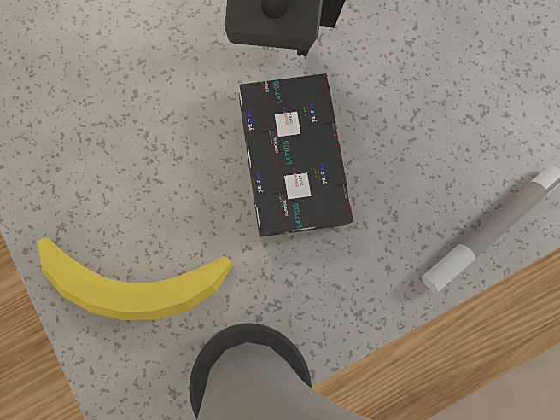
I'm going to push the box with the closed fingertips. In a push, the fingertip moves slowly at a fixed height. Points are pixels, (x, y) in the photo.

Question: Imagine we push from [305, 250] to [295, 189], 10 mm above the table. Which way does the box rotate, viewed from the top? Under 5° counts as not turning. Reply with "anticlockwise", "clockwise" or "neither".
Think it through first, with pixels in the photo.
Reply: In the photo, it goes mostly up.
The center of mass is at [293, 155].
The push's line passes through the center of mass.
Pushing up, through the center of mass, slides it with almost no turn.
Answer: neither
